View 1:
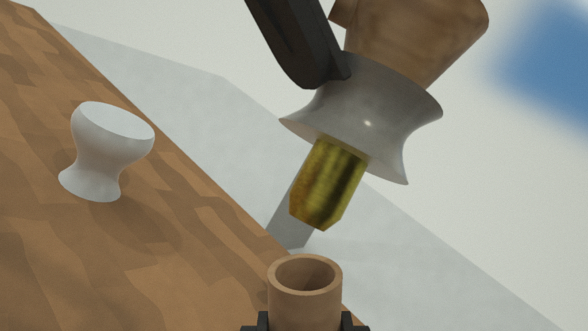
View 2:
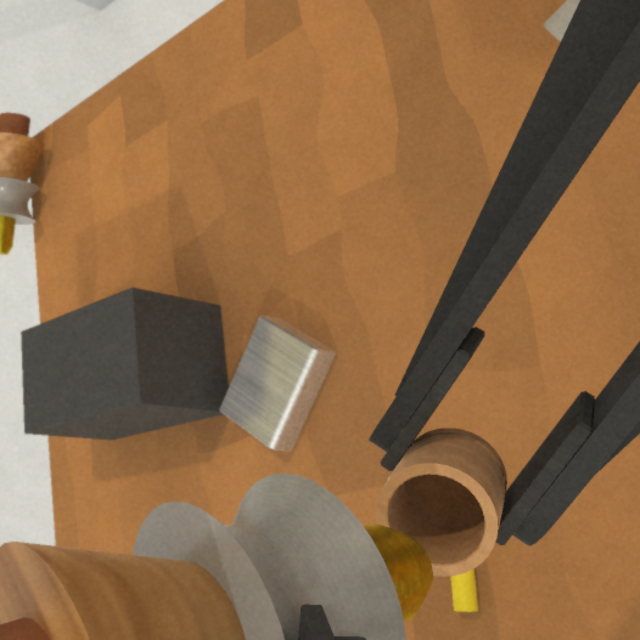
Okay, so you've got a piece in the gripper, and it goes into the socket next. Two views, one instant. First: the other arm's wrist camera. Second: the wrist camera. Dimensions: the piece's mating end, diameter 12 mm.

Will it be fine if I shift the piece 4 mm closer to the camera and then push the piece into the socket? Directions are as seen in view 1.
Not yet. Swing the piece's tail end 27° left and 23° closer to the camera, pivoting on its leading end. Then make that move, and push it straight in.
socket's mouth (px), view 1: (304, 272)
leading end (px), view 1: (306, 222)
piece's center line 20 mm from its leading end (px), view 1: (350, 136)
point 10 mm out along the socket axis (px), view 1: (305, 228)
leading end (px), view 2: (407, 564)
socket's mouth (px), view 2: (435, 519)
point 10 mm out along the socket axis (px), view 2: (425, 543)
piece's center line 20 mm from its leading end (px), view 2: (284, 607)
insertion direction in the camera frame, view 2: [0.45, -0.09, 0.89]
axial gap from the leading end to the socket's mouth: 9 mm
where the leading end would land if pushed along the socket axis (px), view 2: (417, 540)
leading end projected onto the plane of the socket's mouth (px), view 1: (305, 262)

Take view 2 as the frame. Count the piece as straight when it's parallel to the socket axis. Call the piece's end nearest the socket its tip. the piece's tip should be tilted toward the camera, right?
no

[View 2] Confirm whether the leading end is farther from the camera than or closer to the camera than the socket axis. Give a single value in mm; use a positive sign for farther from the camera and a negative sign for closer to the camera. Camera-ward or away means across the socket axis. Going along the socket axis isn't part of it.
4
